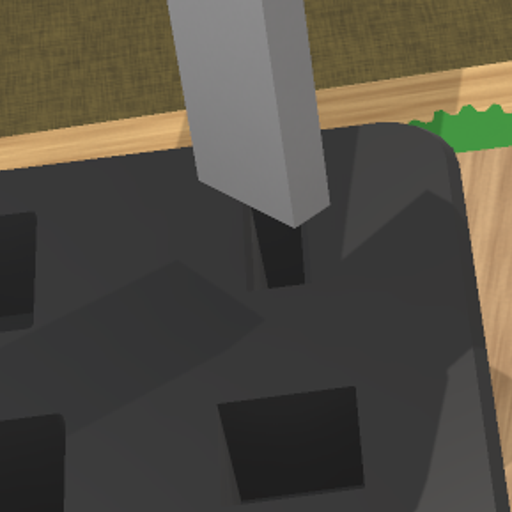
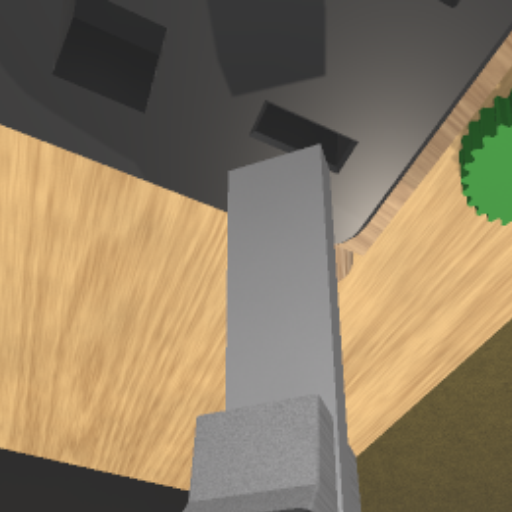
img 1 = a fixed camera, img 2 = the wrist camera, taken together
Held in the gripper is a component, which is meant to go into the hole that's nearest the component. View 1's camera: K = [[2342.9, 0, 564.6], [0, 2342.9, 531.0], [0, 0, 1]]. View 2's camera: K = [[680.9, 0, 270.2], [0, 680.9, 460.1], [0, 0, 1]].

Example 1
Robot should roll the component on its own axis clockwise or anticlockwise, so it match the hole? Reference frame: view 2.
clockwise
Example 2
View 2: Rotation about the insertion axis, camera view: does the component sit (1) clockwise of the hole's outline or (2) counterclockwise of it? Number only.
2
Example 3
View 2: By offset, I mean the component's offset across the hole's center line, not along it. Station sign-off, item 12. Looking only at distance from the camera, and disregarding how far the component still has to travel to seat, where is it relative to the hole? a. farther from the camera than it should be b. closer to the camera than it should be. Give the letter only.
b
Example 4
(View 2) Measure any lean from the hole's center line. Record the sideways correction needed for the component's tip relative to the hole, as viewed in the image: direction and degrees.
Right, 5°
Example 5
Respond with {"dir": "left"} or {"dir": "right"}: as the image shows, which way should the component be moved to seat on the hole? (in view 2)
{"dir": "right"}
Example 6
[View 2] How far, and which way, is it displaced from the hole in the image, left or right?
5 mm left
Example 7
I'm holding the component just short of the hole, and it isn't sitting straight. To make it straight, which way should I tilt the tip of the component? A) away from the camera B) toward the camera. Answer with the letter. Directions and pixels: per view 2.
A
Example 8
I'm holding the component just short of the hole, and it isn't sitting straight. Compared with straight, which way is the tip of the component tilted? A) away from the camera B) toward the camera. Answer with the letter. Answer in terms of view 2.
B
